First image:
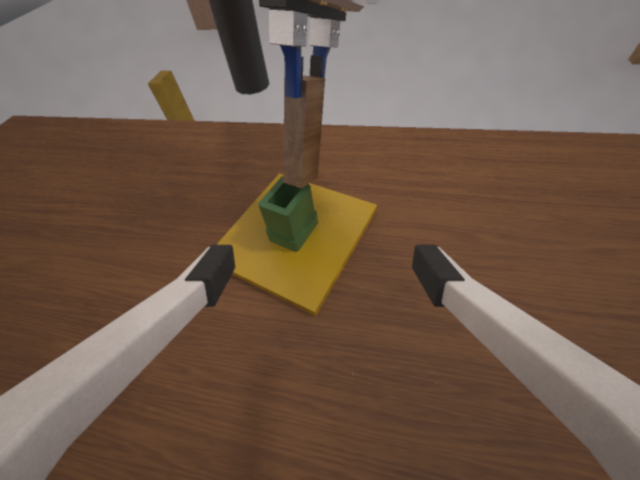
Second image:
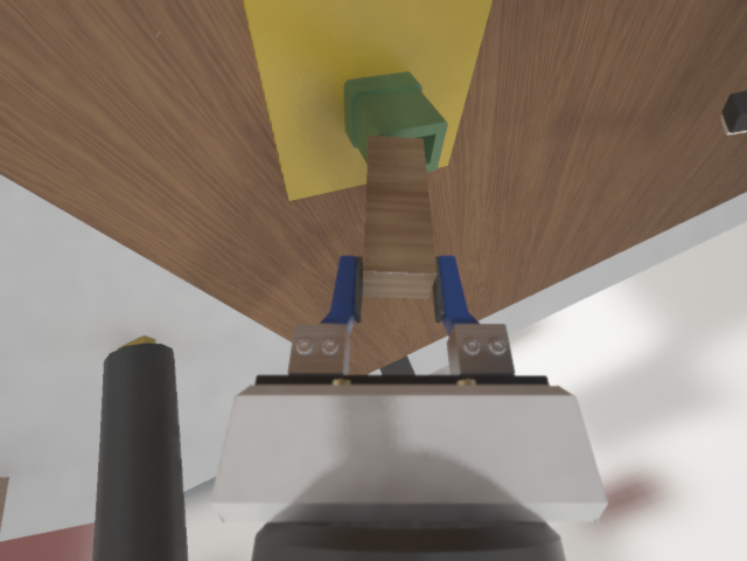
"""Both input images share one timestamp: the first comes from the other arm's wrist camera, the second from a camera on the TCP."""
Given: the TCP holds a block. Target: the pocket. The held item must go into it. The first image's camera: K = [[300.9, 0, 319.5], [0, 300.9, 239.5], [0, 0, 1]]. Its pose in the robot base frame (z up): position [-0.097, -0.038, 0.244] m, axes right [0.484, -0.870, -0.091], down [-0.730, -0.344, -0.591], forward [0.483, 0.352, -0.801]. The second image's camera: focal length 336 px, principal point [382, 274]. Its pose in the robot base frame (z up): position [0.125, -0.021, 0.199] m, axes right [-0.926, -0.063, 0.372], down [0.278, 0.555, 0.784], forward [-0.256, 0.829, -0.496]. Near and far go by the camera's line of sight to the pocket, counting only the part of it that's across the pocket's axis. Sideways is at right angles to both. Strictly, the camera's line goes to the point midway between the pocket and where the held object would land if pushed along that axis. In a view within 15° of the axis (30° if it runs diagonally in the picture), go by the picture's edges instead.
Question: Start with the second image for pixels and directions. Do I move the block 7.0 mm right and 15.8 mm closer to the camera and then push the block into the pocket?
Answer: Not yet. That move goes the wrong way. Tilt the block's tail end 19 deg right and 11 deg farther from the camera, pivoting on its leading end. Shift the block 7.0 mm right and 15.8 mm farther from the camera. Then guide it straight in.

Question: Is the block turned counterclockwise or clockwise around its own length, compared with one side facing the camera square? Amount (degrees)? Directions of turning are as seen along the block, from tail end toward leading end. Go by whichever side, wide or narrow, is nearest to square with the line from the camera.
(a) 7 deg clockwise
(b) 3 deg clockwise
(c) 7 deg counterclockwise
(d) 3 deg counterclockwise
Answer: a

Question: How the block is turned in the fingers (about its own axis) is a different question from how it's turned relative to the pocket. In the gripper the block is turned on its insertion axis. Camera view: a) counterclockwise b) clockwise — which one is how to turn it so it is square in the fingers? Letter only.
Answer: a
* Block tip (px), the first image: [300, 180]
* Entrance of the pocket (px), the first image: [284, 194]
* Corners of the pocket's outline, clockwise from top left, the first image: [284, 181], [302, 187], [285, 208], [266, 202]
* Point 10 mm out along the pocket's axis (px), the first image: [282, 186]
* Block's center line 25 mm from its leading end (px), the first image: [302, 151]
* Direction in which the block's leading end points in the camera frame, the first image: [-0.08, 0.83, 0.56]
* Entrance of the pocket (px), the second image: [410, 153]
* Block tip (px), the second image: [394, 152]
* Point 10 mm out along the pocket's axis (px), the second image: [418, 164]
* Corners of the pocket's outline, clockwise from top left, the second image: [389, 142], [436, 133], [429, 163], [386, 172]
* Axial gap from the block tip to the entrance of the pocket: 8.0 mm
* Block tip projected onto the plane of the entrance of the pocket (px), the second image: [388, 143]
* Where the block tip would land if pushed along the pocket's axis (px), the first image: [302, 187]

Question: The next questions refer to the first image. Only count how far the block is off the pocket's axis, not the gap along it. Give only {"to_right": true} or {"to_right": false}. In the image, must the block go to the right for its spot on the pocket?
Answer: {"to_right": false}

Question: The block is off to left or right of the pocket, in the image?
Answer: Right

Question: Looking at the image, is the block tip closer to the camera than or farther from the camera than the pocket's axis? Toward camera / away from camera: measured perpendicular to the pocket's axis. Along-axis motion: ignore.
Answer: Farther

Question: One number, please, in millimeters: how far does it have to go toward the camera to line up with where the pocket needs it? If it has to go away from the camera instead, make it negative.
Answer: +4.9 mm
